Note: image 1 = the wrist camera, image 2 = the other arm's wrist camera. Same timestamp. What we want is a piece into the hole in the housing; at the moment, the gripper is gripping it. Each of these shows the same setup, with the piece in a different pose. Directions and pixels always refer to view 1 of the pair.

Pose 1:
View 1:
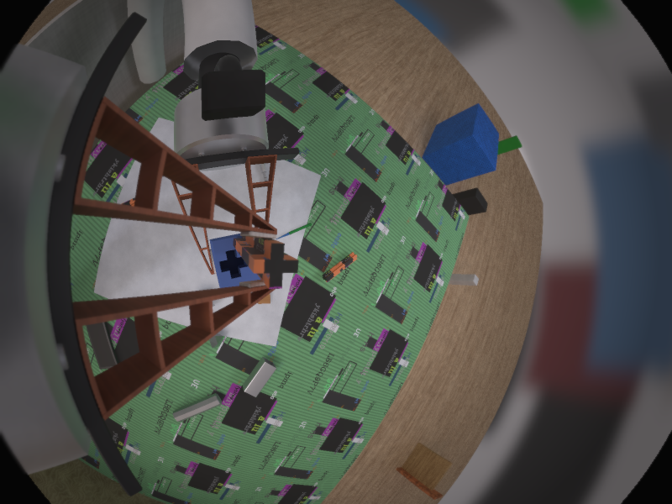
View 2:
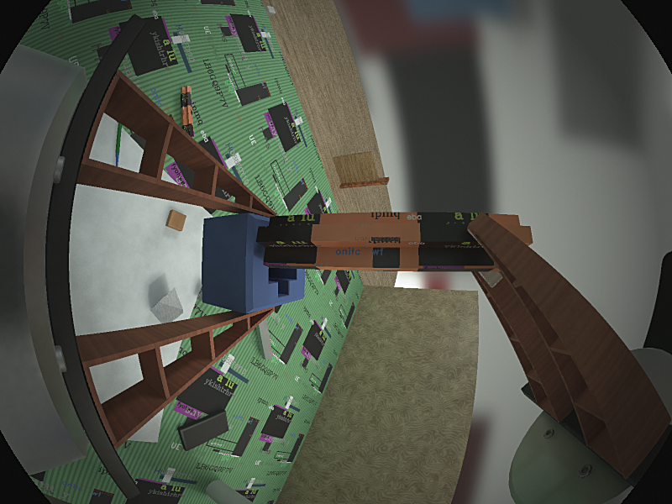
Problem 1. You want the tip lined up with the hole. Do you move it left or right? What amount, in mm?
left, 8.9 mm
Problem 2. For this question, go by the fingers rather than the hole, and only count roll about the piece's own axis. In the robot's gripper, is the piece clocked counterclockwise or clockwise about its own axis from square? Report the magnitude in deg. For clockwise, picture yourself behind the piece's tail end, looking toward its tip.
0°
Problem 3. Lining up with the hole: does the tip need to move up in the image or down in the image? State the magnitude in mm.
down, 16.7 mm
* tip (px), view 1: (245, 242)
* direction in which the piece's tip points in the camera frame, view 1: [-0.50, -0.15, 0.86]
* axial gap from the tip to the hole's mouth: 3.3 mm

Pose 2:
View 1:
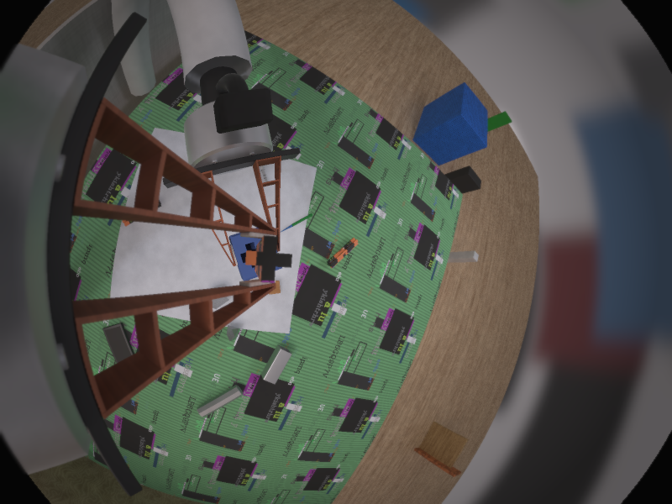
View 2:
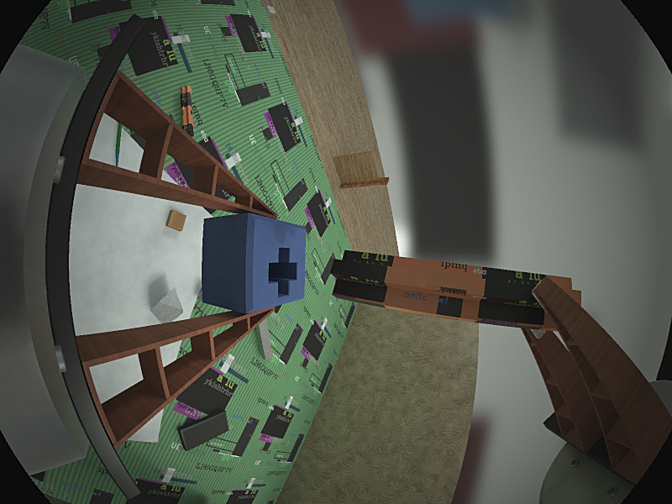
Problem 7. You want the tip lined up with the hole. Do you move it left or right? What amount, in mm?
left, 1.0 mm
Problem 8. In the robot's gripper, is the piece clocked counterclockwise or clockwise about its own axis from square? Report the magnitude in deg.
clockwise, 3°
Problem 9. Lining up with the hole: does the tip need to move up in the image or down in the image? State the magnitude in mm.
up, 2.1 mm
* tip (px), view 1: (258, 258)
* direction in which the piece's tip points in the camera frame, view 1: [-0.36, 0.02, 0.93]
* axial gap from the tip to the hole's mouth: 25.7 mm
